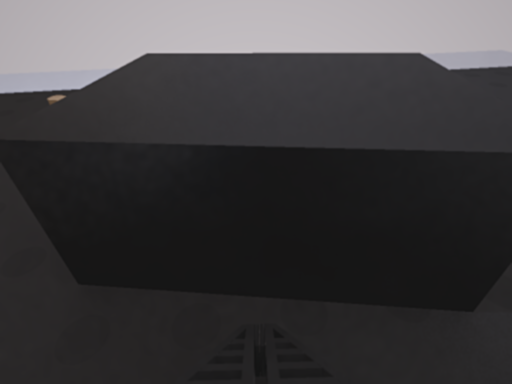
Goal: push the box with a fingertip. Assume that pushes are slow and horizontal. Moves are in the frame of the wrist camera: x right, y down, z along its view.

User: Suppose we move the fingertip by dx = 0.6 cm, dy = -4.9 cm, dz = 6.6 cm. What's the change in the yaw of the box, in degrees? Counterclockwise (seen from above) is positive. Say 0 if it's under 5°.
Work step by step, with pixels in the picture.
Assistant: The push goes from [259, 337] to [268, 211].
In the picture, it goes mostly up.
The center of mass is at [272, 152]. Projected to the push's height, it's at [271, 186].
The push's line passes through the center of mass.
Pushing up, through the center of mass, slides it with almost no turn.
Answer: 0
